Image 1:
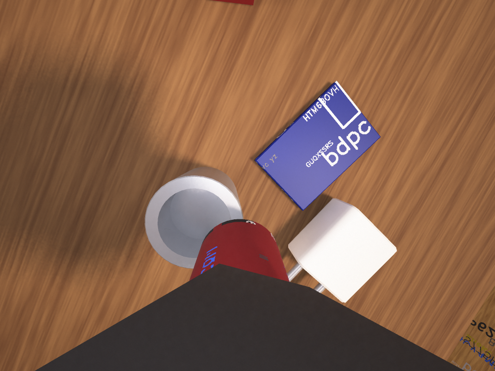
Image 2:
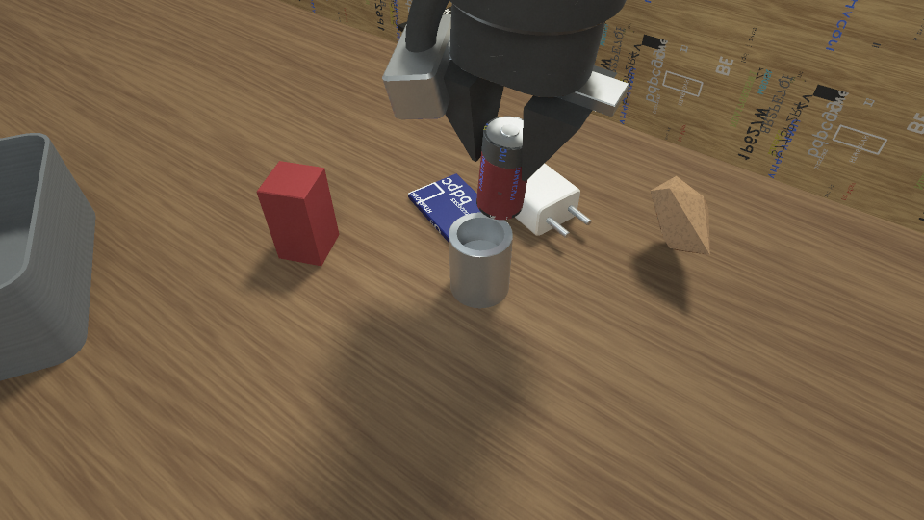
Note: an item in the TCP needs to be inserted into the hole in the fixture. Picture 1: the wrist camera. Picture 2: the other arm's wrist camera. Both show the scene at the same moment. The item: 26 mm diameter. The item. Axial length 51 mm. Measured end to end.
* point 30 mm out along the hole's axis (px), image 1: (176, 267)
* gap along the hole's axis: 10.0 mm
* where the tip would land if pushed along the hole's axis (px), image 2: (498, 216)

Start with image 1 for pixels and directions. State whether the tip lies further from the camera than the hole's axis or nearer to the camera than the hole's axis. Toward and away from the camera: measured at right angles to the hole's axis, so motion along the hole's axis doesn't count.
further

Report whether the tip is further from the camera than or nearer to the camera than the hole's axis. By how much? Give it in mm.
5.8 mm further
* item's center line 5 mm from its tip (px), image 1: (239, 263)
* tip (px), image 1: (239, 255)

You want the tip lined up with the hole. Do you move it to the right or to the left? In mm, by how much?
16.5 mm left
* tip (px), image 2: (499, 203)
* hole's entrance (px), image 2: (480, 233)
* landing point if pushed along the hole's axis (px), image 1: (237, 242)

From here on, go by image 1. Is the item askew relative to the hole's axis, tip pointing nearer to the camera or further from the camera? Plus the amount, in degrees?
5° nearer
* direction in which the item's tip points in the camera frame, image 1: [-0.03, -0.23, 0.97]
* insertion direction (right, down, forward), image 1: [-0.10, -0.16, 0.98]
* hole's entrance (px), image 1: (195, 224)
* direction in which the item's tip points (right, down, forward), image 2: [-0.05, 0.63, 0.78]
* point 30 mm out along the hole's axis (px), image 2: (481, 191)
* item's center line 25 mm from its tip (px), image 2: (504, 169)

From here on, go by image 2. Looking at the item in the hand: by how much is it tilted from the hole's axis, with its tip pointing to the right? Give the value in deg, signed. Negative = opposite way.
-4

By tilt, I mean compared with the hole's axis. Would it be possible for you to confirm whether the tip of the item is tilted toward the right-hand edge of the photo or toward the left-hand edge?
It is tilted toward the left-hand edge.
